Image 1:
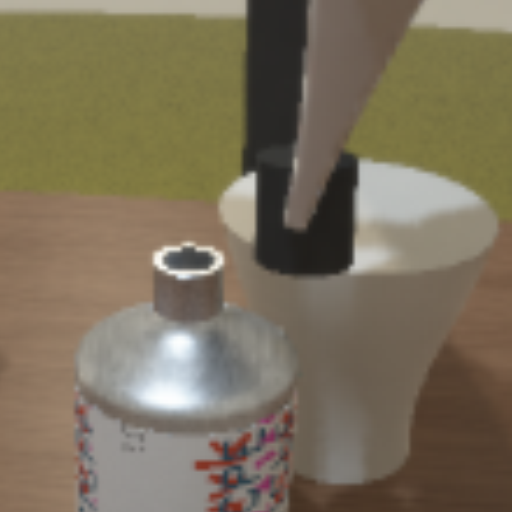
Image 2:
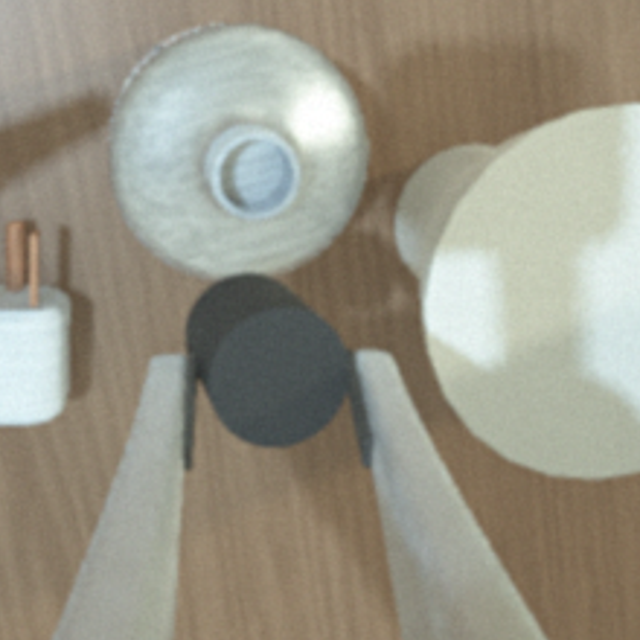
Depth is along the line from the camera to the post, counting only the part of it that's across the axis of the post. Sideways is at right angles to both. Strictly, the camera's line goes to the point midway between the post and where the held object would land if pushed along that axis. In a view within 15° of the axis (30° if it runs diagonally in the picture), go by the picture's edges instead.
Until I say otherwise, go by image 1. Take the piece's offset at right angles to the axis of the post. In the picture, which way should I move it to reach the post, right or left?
left
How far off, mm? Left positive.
-24.2 mm
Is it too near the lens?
Yes
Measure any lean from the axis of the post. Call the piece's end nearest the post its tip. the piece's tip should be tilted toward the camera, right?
no
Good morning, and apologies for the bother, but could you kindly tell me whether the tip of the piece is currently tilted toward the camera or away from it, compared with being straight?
Toward
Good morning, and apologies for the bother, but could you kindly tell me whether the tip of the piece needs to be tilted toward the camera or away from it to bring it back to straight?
Away
